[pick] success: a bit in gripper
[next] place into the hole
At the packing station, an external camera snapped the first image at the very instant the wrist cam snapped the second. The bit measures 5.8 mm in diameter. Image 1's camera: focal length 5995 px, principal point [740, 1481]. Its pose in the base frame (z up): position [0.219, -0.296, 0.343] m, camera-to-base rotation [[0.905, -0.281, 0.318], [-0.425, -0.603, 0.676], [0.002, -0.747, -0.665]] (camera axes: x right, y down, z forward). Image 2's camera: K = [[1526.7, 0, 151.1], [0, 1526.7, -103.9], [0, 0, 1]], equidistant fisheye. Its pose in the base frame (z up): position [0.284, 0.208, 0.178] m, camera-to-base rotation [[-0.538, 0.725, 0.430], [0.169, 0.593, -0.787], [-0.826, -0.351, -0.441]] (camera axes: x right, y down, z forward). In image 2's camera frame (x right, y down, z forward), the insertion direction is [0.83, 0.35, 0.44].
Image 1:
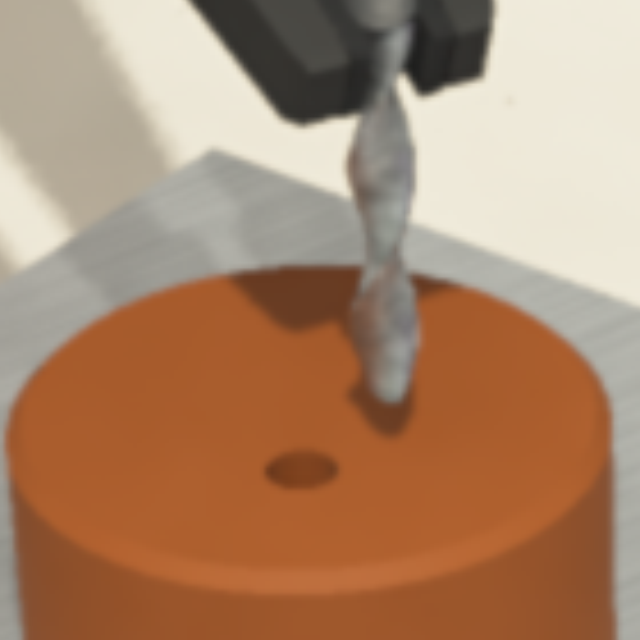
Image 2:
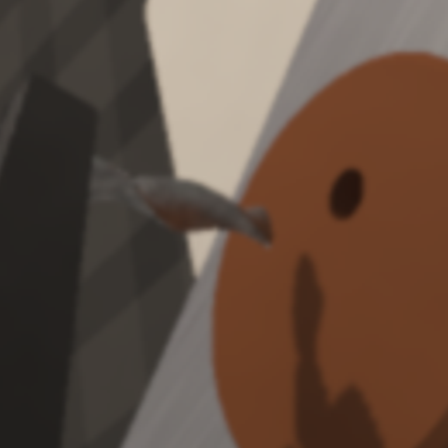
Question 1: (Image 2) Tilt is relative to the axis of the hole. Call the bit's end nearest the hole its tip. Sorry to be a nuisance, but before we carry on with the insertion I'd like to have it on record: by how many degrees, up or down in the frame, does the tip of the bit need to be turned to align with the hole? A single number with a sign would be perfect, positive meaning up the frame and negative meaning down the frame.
-2°
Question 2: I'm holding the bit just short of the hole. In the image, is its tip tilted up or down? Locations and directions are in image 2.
Up
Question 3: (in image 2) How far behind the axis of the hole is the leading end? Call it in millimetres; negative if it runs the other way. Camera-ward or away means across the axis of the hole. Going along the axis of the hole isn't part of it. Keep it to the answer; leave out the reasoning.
4.6
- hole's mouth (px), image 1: [301, 470]
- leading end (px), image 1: [384, 386]
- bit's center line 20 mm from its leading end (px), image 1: [381, 165]
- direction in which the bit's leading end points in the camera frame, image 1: [-0.03, 0.76, 0.65]
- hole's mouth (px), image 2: [346, 194]
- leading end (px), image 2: [264, 227]
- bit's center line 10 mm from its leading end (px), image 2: [188, 207]
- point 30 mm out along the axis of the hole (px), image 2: [115, 117]
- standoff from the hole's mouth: 5.8 mm
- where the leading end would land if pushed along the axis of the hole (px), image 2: [305, 239]
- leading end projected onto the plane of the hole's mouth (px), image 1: [387, 447]
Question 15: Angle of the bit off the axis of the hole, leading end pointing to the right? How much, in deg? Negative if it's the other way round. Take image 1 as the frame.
-1
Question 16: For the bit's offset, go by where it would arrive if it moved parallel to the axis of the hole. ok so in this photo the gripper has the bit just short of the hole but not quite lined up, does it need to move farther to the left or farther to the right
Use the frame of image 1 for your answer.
farther to the left
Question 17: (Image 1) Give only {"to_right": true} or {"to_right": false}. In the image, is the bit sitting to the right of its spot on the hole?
{"to_right": true}
